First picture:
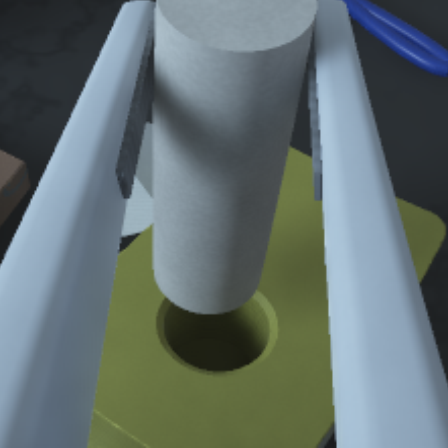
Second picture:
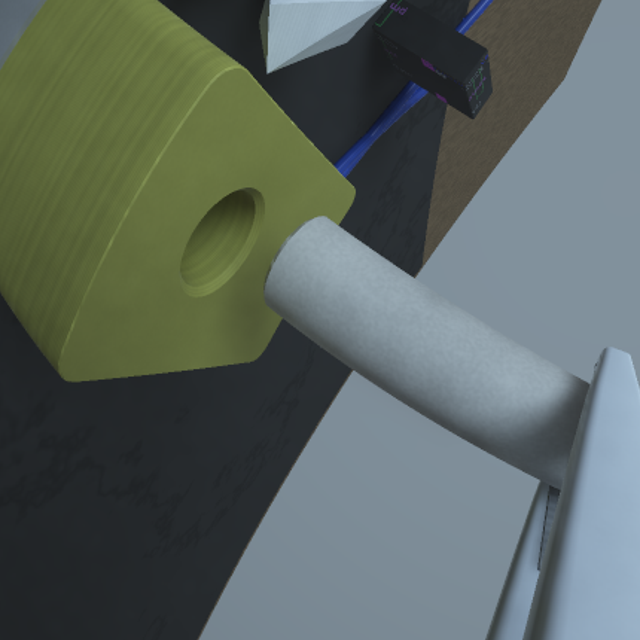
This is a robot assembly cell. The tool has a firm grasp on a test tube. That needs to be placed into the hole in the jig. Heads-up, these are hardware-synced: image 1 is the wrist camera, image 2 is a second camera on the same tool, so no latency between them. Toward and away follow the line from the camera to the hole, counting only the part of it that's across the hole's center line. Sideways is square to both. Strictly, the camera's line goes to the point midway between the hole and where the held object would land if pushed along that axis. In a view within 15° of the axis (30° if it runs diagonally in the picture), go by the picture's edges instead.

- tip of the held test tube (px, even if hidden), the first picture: (207, 272)
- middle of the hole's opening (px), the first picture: (217, 324)
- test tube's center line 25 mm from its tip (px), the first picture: (214, 206)
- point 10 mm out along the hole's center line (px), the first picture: (220, 305)
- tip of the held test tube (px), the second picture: (294, 259)
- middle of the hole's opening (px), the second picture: (224, 243)
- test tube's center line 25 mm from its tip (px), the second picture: (402, 336)
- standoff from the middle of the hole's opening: 12.8 mm
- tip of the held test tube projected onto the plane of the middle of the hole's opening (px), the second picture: (247, 222)
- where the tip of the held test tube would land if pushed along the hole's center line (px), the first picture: (204, 298)
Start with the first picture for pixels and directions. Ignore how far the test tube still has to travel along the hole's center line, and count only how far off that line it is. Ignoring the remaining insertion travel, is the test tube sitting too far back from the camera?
Yes.
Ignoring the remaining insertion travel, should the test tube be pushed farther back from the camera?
No.
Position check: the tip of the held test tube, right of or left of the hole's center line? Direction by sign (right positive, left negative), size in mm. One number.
-3.2
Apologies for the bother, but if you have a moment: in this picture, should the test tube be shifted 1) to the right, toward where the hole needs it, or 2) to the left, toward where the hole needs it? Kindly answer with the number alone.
1
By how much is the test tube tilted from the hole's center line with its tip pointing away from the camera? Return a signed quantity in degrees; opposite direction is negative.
0
